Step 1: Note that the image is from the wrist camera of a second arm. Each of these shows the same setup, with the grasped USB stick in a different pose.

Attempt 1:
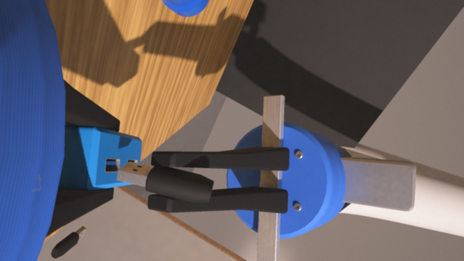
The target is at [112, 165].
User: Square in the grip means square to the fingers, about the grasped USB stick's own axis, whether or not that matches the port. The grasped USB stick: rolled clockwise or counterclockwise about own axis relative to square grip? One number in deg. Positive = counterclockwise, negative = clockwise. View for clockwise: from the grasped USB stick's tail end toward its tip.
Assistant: 16

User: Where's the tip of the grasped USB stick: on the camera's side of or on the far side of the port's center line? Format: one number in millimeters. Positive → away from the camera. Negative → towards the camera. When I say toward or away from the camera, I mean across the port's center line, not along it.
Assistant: -4

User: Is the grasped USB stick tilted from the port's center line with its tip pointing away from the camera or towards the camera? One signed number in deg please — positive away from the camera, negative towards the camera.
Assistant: -5

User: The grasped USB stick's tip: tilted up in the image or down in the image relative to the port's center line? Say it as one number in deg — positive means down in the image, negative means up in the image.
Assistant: -10

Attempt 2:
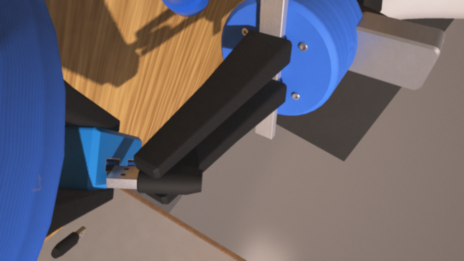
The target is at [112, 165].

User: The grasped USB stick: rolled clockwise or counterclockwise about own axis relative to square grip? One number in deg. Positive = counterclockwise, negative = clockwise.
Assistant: -26

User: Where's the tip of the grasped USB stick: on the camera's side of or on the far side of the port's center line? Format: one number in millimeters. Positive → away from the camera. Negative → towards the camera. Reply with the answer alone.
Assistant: -4

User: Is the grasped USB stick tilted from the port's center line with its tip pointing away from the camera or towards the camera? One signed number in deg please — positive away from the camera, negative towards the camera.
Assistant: -10

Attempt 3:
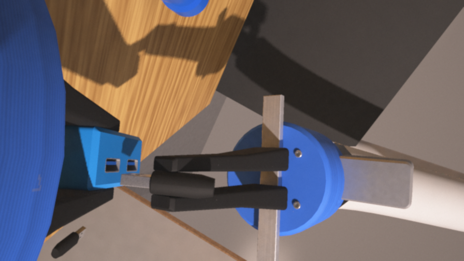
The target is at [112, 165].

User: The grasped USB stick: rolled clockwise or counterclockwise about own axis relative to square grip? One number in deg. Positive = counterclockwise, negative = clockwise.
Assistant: 0

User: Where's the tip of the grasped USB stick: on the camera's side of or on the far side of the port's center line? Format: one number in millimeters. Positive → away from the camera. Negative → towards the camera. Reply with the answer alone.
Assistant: 0

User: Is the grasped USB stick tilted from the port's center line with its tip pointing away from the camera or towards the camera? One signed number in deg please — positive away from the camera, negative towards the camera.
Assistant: -5

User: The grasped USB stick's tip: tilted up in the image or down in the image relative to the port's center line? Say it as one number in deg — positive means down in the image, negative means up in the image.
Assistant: -3

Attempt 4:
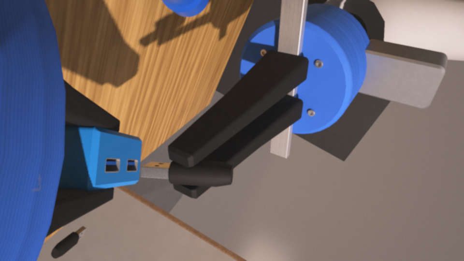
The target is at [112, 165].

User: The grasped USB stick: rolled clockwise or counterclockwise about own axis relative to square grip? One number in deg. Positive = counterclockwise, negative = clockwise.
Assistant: -30

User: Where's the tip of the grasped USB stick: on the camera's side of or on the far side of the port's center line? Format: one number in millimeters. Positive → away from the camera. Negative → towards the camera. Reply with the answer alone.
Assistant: 4

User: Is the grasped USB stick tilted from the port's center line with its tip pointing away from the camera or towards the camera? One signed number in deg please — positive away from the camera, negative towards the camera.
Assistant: 1

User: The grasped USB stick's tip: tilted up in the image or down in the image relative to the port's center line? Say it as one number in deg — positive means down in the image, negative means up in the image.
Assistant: -1

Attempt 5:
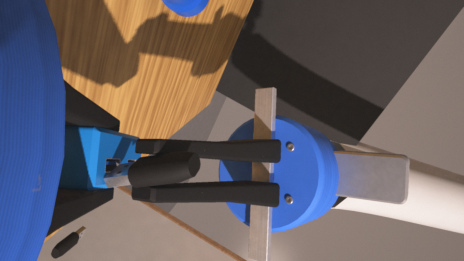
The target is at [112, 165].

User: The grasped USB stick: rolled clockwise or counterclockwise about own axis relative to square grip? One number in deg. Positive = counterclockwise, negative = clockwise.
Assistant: 30

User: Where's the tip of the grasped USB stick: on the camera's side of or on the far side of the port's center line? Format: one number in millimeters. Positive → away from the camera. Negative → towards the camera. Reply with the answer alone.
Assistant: -2

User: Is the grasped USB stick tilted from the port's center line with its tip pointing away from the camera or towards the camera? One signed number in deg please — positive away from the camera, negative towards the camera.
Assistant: 15

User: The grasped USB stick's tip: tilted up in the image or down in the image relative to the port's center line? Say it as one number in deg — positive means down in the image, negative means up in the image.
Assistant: 9

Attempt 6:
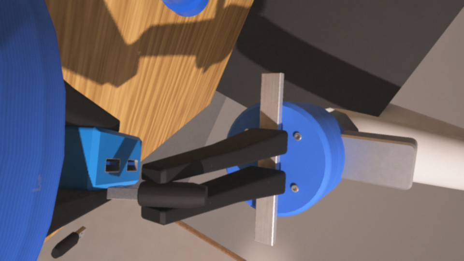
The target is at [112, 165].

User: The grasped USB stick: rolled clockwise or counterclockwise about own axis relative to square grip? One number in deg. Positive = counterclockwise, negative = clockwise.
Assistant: -11

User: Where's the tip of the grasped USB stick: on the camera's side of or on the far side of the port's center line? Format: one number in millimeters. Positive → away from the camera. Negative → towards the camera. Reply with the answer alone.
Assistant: -5

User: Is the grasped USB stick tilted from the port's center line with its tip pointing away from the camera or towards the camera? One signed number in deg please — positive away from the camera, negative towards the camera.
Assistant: -3

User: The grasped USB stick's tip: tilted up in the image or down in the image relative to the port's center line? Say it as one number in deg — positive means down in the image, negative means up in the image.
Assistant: 1

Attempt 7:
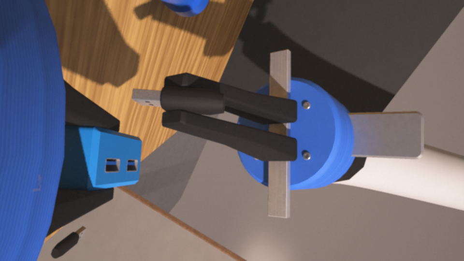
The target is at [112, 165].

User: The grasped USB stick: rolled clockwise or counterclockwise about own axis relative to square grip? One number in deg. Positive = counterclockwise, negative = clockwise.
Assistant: 0

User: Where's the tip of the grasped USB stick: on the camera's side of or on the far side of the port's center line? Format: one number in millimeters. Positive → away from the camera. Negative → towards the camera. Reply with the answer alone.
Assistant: 1

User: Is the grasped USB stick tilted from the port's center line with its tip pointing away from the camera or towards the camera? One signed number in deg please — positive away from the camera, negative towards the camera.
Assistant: -2

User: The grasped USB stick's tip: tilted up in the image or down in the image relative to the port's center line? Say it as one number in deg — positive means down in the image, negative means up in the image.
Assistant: -2

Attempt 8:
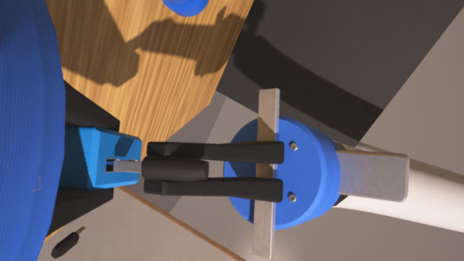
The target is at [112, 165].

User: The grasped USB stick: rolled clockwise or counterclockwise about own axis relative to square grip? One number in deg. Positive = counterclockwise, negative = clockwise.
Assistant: 0

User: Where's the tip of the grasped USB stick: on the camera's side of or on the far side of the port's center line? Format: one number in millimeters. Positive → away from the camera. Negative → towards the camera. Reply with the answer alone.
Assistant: 0

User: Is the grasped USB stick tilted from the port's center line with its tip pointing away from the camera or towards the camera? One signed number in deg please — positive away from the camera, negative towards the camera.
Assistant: 0

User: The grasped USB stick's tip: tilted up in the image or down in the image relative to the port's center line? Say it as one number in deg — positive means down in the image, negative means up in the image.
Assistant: 0
